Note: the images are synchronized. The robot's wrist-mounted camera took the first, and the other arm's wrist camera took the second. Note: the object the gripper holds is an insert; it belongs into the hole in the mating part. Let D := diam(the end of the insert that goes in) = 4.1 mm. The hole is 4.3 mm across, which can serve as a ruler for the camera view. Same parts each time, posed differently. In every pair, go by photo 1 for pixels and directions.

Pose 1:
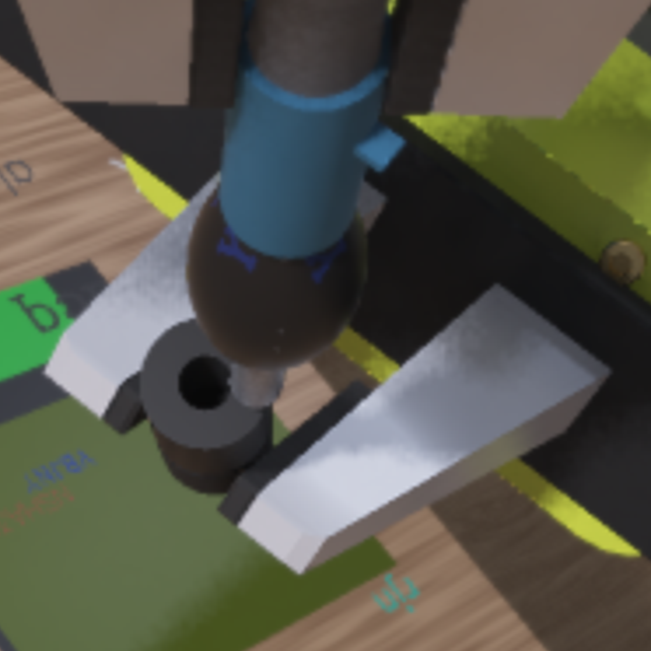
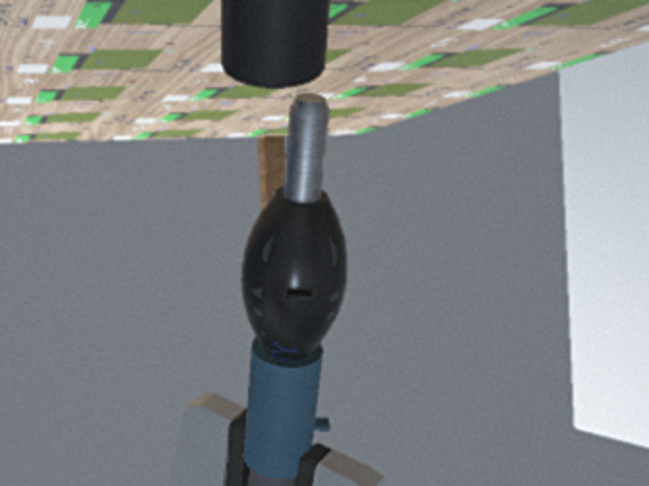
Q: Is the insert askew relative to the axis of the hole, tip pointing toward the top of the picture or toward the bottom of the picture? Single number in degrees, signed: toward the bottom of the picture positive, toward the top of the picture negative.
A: 10

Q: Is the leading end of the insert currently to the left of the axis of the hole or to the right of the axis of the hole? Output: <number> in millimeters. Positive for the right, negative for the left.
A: 4.0

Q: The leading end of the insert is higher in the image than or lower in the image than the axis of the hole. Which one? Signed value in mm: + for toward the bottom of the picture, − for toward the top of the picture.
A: 1.1
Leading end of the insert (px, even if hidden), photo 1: (255, 387)
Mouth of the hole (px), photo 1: (205, 382)

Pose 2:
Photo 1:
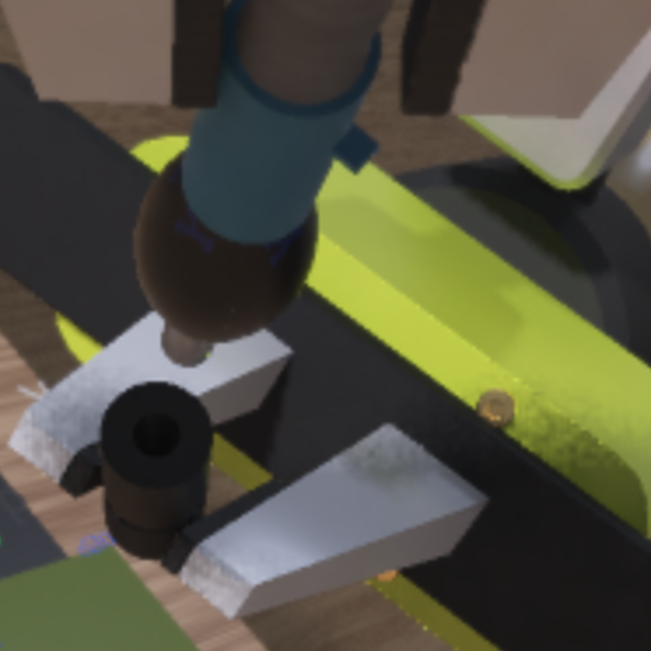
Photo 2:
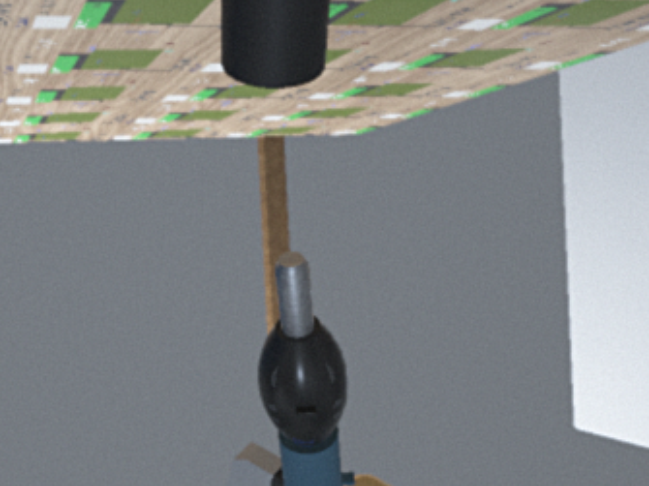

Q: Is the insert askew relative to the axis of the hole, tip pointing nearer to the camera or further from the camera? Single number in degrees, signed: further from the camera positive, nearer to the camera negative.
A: 4

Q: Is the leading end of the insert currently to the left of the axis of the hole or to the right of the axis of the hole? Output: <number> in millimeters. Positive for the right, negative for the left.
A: 2.1

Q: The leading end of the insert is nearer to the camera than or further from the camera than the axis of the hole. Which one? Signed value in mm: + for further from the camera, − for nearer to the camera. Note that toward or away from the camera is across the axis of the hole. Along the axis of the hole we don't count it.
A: -2.5
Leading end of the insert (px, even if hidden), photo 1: (185, 346)
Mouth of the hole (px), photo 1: (156, 434)
